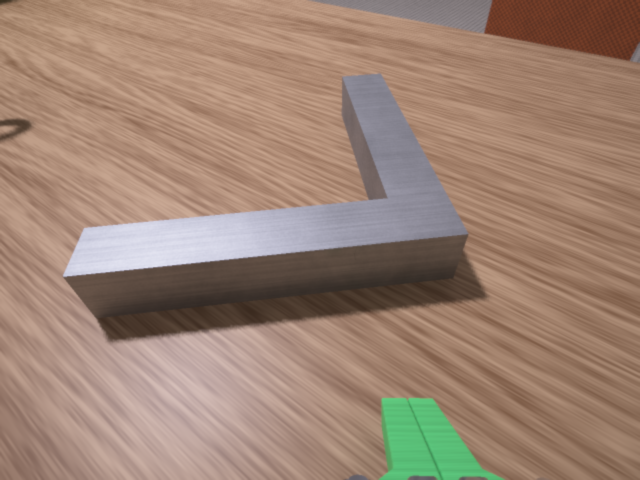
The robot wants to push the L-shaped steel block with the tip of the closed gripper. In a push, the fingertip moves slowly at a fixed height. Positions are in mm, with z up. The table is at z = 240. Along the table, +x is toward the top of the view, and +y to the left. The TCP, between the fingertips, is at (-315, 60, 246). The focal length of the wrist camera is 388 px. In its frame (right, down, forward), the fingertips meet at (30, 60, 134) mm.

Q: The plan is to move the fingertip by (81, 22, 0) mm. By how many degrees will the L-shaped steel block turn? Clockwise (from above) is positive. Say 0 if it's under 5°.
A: 0

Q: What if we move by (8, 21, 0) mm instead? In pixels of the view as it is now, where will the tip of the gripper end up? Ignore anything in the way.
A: (344, 391)
